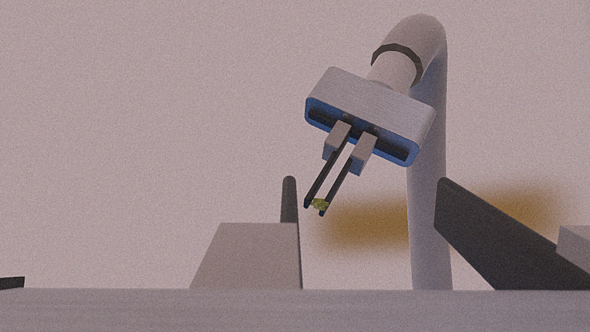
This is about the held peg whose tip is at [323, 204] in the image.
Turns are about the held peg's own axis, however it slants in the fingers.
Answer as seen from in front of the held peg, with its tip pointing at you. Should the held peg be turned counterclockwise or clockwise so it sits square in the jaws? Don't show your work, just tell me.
clockwise
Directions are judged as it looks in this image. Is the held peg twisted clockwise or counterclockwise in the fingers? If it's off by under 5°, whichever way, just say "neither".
counterclockwise
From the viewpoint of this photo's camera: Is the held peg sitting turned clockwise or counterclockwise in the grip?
counterclockwise
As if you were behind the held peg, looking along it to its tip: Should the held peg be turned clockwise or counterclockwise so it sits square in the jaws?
counterclockwise
